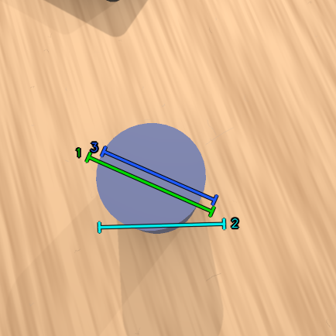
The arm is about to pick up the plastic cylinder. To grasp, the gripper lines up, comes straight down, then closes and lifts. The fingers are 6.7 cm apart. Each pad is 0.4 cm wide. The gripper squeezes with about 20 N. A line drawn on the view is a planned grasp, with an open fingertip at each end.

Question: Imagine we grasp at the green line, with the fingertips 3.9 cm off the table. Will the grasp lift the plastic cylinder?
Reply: Yes.
